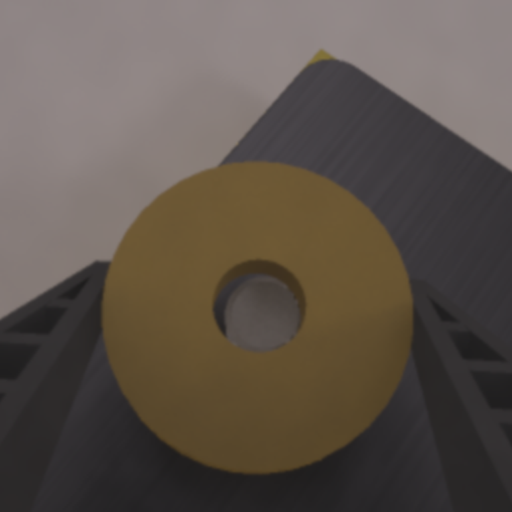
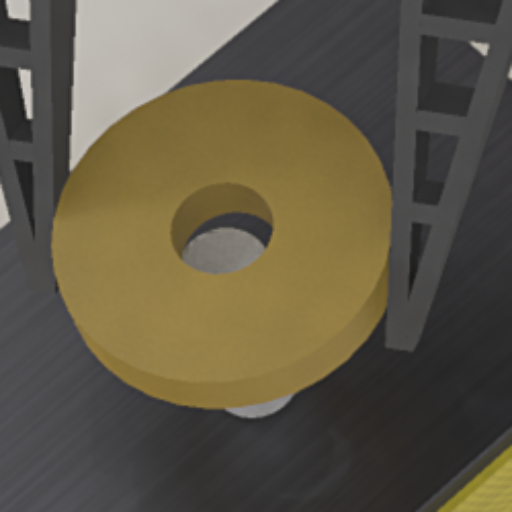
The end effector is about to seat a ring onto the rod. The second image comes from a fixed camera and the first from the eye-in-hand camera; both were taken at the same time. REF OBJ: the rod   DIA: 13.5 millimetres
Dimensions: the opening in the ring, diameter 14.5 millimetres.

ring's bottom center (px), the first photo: (256, 316)
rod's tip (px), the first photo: (265, 314)
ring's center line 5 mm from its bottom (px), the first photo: (258, 309)
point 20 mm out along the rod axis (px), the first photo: (268, 282)
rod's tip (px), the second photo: (222, 265)
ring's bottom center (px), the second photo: (232, 257)
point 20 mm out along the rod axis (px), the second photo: (202, 196)
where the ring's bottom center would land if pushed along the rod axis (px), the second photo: (233, 262)
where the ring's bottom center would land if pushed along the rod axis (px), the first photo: (256, 318)
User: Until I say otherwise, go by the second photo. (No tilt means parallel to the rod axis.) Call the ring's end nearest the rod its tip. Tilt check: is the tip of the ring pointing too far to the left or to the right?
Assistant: right
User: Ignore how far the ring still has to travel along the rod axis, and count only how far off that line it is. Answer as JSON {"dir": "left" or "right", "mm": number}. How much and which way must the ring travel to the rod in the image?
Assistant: {"dir": "left", "mm": 2}
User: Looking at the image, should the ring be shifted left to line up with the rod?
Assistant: Yes
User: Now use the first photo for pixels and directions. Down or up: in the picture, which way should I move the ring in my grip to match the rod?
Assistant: up
